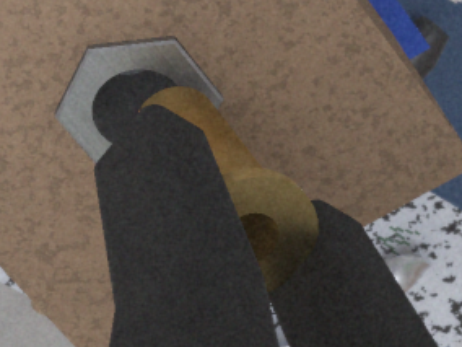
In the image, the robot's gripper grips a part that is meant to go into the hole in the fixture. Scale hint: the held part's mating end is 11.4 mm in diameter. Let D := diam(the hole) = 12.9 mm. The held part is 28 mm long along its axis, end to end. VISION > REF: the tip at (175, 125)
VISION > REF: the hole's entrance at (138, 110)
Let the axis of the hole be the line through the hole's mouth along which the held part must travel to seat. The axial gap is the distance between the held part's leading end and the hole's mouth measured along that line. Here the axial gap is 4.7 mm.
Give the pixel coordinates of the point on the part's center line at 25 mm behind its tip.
(241, 224)
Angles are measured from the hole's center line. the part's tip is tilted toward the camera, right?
no
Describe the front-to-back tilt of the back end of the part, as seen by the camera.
Leaning toward the camera
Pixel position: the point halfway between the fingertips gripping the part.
(230, 201)
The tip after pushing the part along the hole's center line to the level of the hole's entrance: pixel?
(171, 107)
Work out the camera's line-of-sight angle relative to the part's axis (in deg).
32 degrees
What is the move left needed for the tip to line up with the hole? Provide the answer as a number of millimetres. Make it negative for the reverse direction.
4
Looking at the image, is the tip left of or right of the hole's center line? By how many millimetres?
right, 4 mm
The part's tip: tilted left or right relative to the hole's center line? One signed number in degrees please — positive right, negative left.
-11
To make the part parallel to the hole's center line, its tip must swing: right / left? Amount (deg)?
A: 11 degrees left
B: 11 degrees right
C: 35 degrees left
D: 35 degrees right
B
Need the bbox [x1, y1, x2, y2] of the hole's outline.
[91, 69, 185, 149]
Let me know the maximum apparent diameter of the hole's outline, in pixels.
94 px
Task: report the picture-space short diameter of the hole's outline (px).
80 px
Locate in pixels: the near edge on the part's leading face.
(167, 88)
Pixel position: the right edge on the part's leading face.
(216, 114)
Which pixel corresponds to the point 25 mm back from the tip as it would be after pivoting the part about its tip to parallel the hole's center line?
(201, 239)
